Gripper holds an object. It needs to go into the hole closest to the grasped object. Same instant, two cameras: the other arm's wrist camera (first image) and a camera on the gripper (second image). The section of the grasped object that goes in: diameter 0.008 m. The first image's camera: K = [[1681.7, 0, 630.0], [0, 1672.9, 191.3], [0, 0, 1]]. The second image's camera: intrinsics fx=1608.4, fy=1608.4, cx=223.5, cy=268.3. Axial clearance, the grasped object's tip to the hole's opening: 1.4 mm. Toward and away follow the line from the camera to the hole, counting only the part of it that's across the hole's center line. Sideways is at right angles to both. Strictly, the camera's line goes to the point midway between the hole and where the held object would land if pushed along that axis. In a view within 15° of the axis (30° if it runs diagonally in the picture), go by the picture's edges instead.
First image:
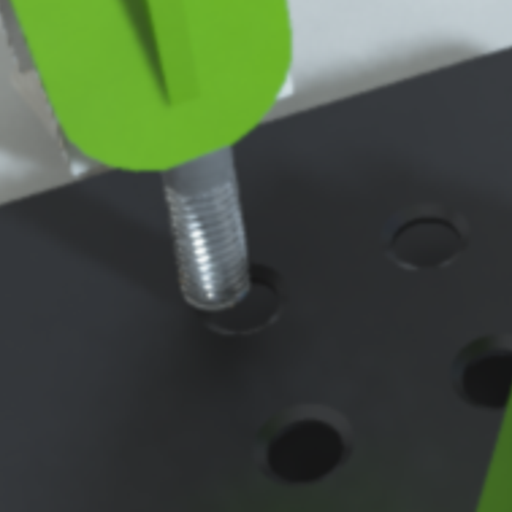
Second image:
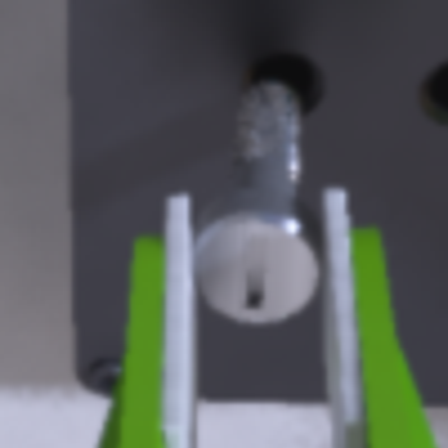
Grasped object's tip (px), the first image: [216, 288]
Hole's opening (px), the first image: [242, 298]
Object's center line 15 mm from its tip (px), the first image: [201, 192]
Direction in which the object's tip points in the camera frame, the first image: [-0.05, 0.76, 0.65]
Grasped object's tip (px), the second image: [269, 107]
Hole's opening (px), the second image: [283, 86]
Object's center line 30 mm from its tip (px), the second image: [259, 240]
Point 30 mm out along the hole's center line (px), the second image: [292, 235]
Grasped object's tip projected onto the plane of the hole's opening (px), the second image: [269, 101]
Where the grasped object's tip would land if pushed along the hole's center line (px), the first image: [218, 295]
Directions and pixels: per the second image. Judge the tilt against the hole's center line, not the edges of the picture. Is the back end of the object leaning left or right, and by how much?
Left, 3.8°
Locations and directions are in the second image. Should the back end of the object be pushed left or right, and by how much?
Right, 3.8°
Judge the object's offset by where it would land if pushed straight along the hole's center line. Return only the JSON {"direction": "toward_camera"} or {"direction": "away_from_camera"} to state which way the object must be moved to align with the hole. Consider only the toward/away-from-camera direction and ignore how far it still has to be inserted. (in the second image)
{"direction": "toward_camera"}
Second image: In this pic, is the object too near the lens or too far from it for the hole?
Too far
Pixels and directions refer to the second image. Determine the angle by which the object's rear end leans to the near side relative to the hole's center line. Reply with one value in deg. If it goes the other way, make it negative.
5.2
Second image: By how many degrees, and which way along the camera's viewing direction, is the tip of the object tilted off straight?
5.2° away from the camera
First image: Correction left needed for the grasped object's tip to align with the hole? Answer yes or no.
No
